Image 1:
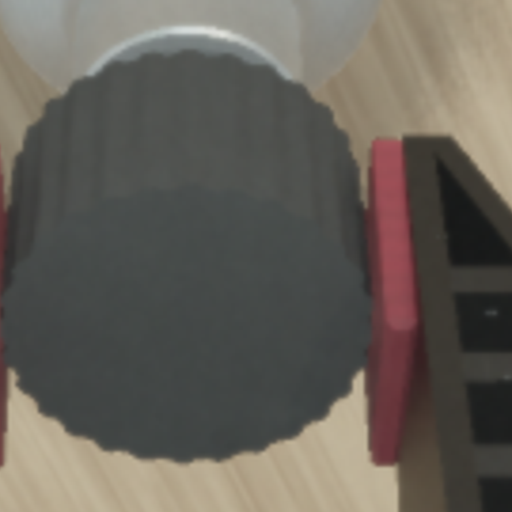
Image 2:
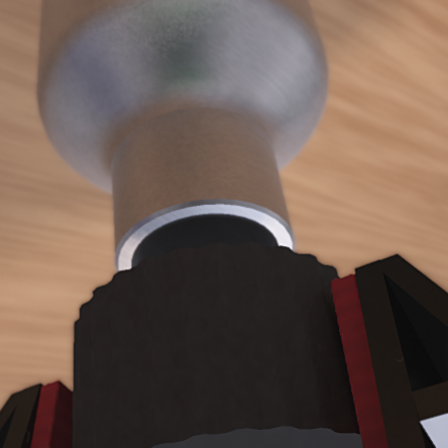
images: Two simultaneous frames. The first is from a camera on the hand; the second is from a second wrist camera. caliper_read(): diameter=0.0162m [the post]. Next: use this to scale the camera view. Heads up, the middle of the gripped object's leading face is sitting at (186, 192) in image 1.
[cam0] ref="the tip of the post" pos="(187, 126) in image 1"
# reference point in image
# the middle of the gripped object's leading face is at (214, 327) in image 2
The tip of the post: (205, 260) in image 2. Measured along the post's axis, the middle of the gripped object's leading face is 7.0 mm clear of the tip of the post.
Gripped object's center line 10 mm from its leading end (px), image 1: (186, 292)
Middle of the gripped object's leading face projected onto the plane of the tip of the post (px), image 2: (205, 258)
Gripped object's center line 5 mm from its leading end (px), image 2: (222, 382)
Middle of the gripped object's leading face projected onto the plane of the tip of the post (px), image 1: (185, 129)
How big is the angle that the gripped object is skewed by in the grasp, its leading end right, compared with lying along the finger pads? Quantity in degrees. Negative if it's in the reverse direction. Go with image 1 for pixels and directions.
0
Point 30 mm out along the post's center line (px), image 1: (189, 437)
